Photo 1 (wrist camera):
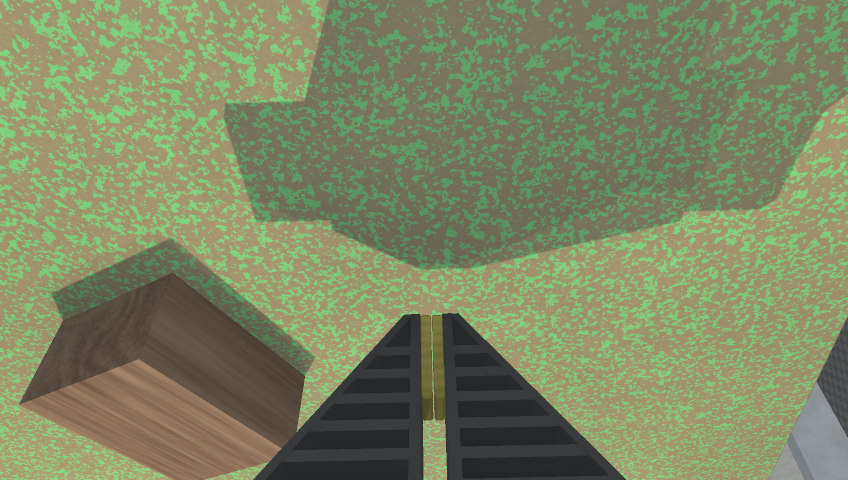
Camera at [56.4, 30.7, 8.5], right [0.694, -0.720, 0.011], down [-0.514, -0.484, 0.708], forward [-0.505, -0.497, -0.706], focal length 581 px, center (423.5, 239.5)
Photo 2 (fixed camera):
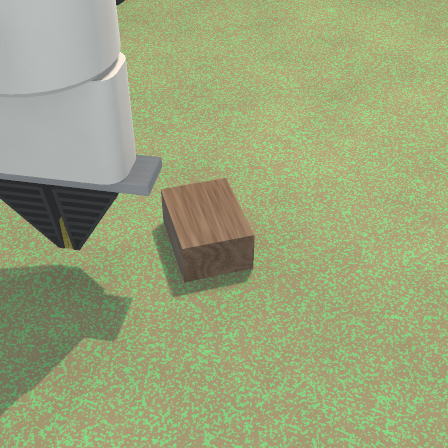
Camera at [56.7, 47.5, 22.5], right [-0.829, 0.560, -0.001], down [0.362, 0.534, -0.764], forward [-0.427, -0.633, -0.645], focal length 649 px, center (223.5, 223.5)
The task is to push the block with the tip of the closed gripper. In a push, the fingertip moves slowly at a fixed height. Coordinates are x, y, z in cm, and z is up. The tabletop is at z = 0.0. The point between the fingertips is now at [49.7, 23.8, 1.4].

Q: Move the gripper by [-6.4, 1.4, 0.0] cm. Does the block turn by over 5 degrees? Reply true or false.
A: true
